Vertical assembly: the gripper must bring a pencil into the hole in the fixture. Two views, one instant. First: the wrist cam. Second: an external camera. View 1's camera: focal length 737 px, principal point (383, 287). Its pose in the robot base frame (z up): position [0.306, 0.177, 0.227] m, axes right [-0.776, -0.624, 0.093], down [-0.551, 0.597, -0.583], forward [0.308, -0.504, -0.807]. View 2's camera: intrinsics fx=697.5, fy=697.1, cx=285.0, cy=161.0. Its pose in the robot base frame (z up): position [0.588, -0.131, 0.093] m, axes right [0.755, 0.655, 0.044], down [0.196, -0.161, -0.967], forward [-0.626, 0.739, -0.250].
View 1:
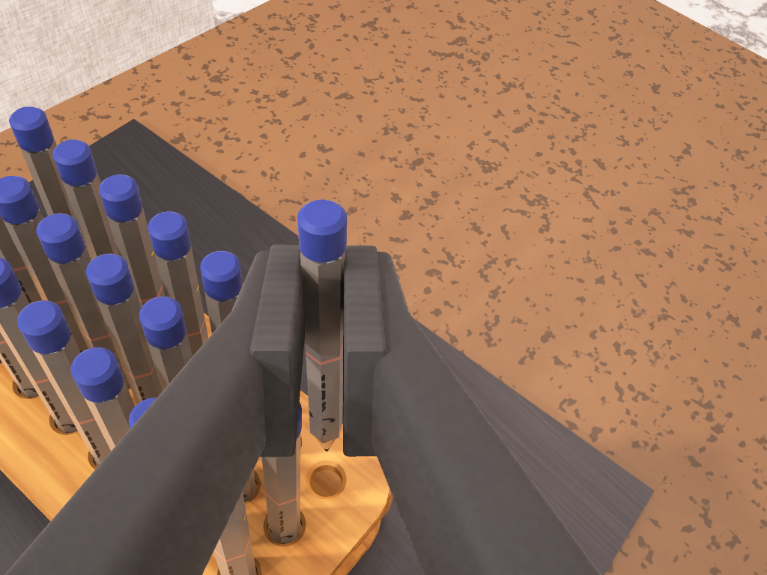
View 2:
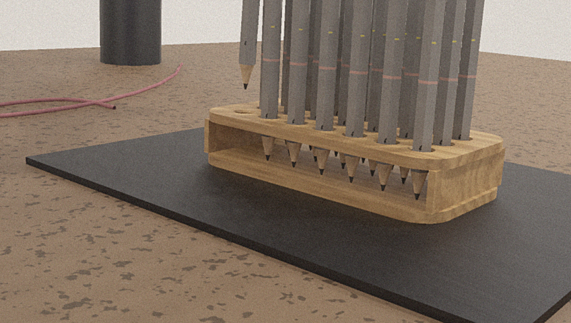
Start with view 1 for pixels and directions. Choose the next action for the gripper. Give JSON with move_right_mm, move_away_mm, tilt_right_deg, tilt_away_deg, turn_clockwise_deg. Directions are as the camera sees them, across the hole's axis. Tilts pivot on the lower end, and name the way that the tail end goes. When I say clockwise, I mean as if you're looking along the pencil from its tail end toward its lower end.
{"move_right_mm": 0.5, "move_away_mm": -3.6, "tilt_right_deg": 2, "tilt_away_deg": -3, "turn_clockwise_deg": 0}
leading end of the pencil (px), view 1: (326, 450)
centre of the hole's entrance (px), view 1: (326, 479)
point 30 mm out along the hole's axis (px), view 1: (330, 433)
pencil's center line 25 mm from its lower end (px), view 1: (325, 403)
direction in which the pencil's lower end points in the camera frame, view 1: [-0.05, 0.62, 0.78]
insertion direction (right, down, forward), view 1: [-0.09, 0.58, 0.81]
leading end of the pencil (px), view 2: (245, 89)
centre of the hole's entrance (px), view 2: (244, 111)
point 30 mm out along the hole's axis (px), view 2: (246, 50)
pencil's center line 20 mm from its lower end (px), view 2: (248, 48)
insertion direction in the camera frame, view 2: [-0.04, 0.97, 0.25]
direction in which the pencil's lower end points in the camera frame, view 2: [-0.08, 0.95, 0.30]
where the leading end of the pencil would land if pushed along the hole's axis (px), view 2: (244, 113)
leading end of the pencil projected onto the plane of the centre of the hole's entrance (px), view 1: (325, 467)

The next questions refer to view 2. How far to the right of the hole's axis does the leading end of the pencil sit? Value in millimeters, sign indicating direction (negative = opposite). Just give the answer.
+0.1

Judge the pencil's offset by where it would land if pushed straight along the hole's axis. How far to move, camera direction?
3.6 mm away from the camera.

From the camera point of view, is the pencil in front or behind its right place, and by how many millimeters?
In front, 3.6 mm
